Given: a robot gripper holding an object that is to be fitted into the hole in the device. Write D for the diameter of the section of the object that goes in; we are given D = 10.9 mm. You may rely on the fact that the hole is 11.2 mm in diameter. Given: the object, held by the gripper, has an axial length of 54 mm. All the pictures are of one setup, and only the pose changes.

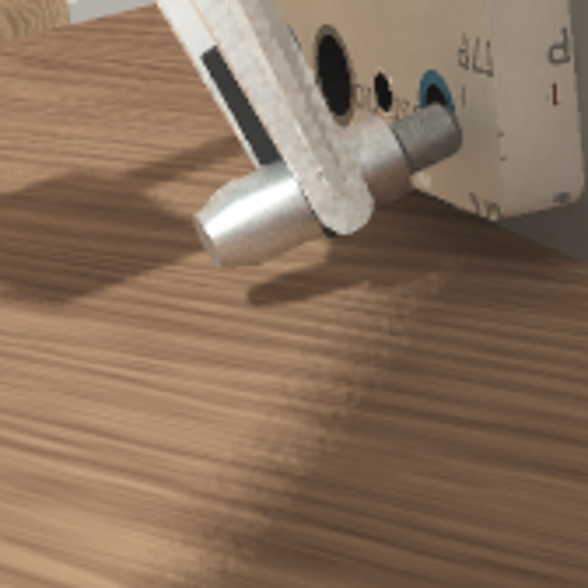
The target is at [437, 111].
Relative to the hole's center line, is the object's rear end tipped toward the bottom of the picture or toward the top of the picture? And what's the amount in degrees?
13° down

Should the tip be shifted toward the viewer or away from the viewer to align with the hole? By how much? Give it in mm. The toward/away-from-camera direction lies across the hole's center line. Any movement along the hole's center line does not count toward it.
10 mm away
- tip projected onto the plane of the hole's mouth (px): [460, 122]
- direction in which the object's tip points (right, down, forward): [0.84, -0.40, 0.38]

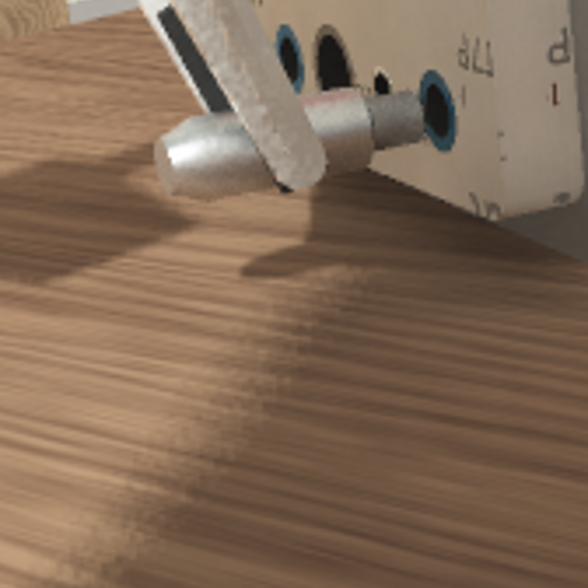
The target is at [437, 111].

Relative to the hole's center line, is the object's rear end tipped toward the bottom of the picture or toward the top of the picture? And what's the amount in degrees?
0°

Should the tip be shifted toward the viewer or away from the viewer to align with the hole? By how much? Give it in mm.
0 mm
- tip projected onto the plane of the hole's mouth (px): [437, 111]
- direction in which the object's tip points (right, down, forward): [0.86, -0.17, 0.49]

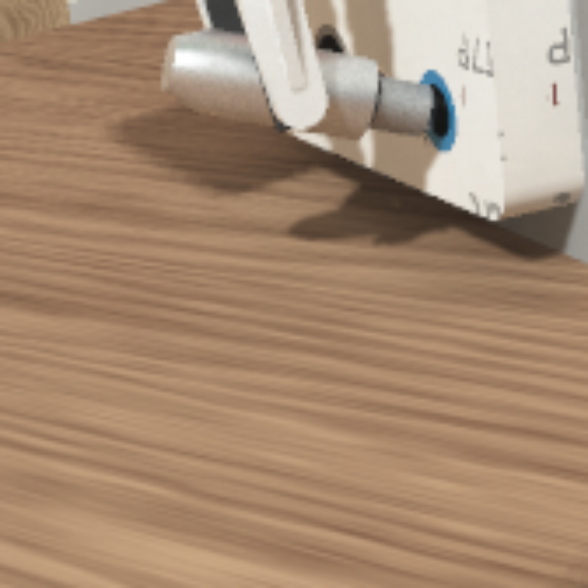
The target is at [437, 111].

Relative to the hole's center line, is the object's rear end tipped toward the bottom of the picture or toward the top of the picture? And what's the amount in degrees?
21° up

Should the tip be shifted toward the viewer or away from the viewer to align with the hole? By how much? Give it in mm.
0 mm
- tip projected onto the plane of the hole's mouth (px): [437, 111]
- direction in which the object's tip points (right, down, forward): [0.91, 0.19, 0.37]

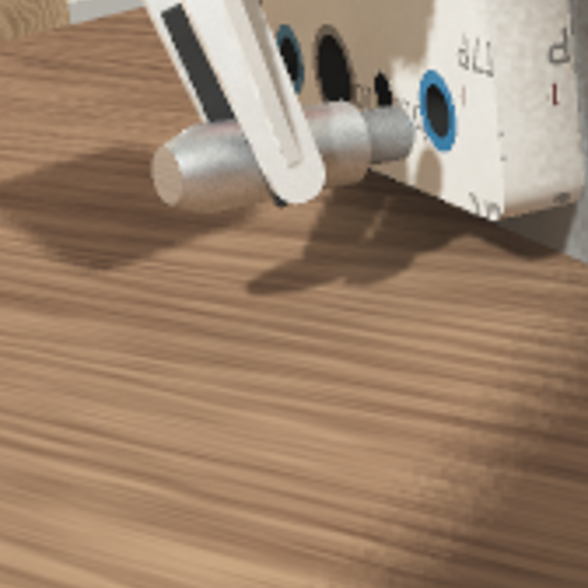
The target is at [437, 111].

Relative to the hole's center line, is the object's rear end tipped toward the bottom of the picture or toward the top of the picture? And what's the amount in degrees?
1° up

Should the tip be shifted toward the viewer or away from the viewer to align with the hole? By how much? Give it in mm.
1 mm away
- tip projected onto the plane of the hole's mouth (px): [442, 123]
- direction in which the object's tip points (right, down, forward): [0.75, -0.12, 0.66]

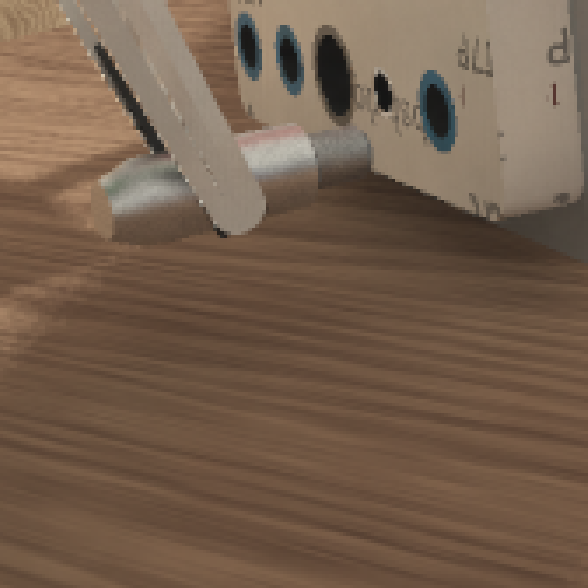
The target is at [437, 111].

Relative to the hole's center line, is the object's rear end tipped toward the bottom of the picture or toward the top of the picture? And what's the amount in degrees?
1° down

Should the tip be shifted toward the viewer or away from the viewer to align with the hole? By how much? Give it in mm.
7 mm away
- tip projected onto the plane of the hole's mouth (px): [456, 130]
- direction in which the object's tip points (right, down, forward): [0.82, -0.18, 0.55]
